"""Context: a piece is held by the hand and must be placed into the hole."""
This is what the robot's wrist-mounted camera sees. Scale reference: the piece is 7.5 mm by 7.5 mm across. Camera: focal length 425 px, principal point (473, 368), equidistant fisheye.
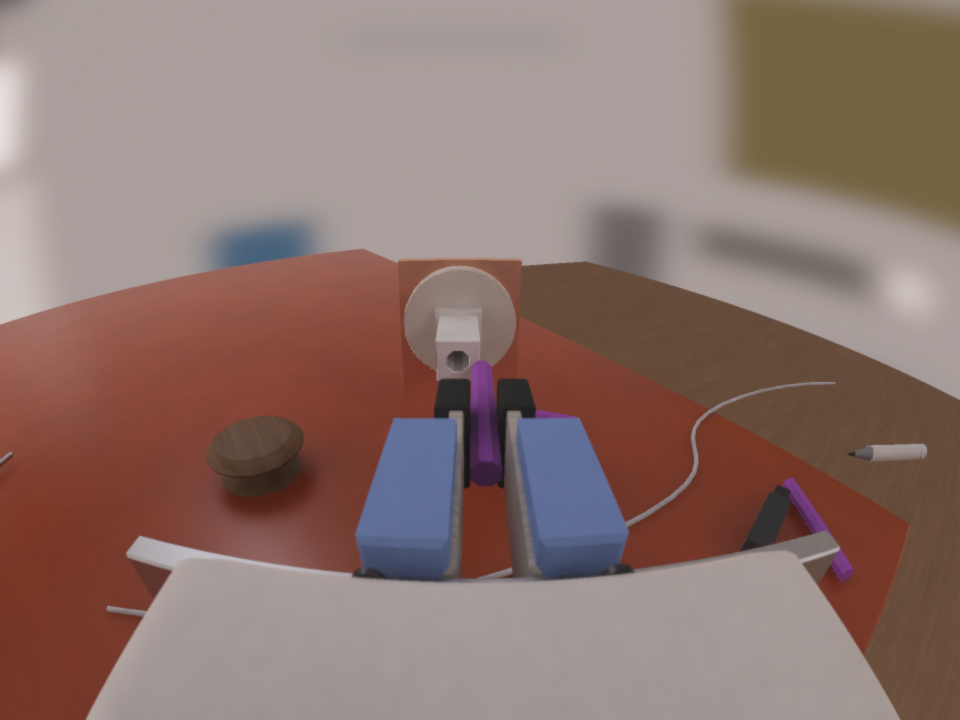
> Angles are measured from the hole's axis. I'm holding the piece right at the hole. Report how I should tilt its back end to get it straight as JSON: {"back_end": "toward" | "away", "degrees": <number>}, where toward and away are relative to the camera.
{"back_end": "away", "degrees": 2}

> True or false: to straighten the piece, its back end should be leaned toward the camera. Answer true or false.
false

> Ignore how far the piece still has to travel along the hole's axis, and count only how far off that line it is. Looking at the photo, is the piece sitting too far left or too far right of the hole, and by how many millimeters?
Too far right, 9 mm

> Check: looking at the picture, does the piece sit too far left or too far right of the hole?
Too far right

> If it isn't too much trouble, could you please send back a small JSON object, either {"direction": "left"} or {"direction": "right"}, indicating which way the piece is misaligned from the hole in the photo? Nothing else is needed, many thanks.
{"direction": "right"}

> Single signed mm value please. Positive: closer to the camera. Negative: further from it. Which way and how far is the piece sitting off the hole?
-3
